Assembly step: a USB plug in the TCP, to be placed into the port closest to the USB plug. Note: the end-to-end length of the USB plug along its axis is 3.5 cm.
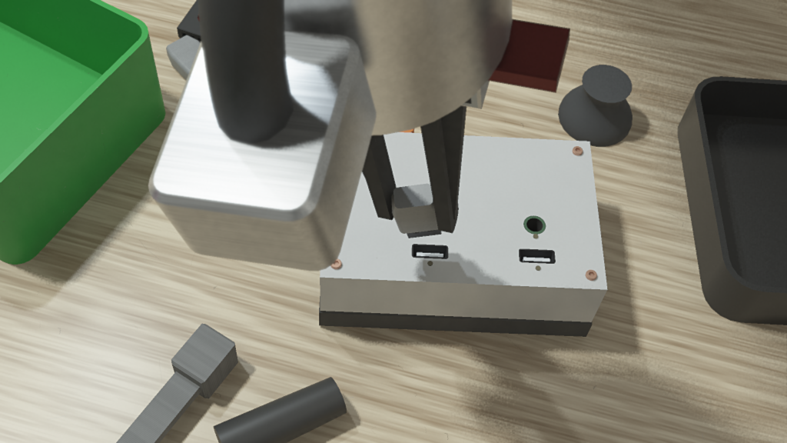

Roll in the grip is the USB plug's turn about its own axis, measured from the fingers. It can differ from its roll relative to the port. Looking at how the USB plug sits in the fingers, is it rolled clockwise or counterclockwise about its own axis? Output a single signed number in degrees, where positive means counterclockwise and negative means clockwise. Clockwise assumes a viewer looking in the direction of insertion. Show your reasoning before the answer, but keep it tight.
Across its lower end, its midline runs from (407, 232) to (441, 228)
Square in the fingers, that would run from (408, 227) to (440, 234)
So it's rolled about 20° counterclockwise
So: 20
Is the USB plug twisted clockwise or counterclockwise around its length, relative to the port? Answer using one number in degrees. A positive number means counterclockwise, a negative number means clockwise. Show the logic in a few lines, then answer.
Across its lower end, its midline runs from (407, 232) to (441, 228)
Matched to the port, that would run from (407, 231) to (441, 230)
So it's rolled about 5° counterclockwise
So: 5
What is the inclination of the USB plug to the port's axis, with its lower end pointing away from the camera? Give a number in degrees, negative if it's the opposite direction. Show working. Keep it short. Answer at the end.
Lower end at (424, 230)
30 mm back along its center line: (414, 201)
If it were straight, that would be at (432, 181)
The difference has a component of 19.9 px closer to the camera
At about 2.49 px/mm, that's 19.9 / 2.49 = 8.0 mm
Its tail end leans asin(8.0 / 30) = 15° that way, so its lower end points farther from the camera
So: 15
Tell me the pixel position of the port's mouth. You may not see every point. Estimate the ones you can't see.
(430, 251)
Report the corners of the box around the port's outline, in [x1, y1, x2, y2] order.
[413, 245, 446, 257]
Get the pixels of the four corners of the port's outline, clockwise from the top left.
(413, 245), (446, 246), (446, 257), (413, 256)
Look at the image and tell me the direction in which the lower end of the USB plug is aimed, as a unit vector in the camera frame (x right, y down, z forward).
[0.14, 0.33, 0.93]
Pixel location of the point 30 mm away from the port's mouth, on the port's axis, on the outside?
(437, 205)
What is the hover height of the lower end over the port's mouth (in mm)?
13.9 mm
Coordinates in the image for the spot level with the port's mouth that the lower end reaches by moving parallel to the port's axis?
(421, 251)
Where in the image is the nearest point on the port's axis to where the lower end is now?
(433, 231)
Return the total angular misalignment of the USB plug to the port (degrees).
18 degrees
